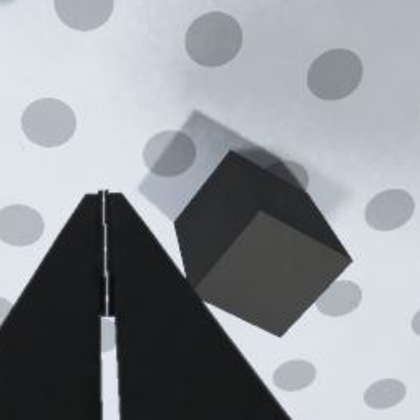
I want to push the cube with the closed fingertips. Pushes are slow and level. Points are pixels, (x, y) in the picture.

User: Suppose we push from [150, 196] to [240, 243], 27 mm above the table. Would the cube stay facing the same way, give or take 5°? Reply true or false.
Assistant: true
